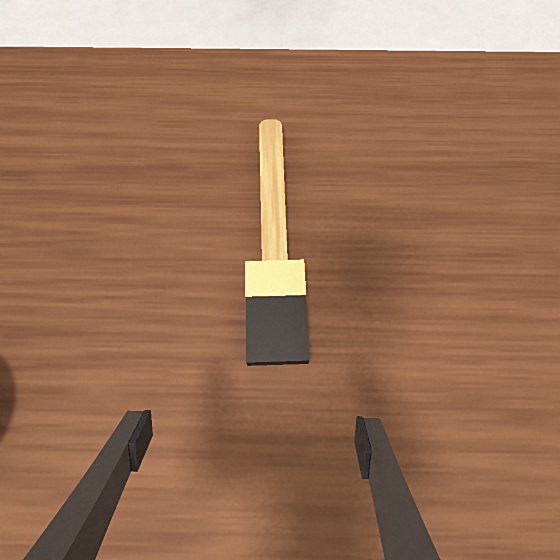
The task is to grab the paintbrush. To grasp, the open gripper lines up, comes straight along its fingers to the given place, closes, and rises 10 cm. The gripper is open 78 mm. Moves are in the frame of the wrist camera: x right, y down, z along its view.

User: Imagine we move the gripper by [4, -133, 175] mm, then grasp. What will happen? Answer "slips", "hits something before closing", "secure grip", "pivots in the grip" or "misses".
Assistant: secure grip
